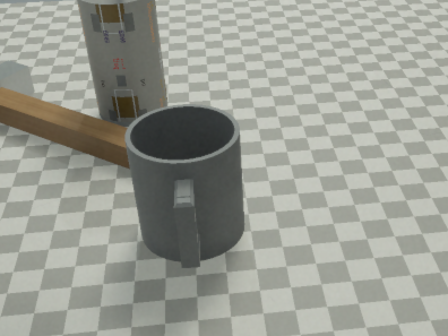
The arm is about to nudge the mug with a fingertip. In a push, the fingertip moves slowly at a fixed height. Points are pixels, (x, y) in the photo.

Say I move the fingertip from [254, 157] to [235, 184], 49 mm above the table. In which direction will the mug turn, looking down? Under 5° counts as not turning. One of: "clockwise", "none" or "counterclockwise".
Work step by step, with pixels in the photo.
In the photo, it goes mostly down.
The center of mass is at [189, 194]. Projected to the push's height, it's at [187, 179].
The push's line passes right of the center of mass.
Pushing down, right of the center of mass, turns it clockwise.
Answer: clockwise
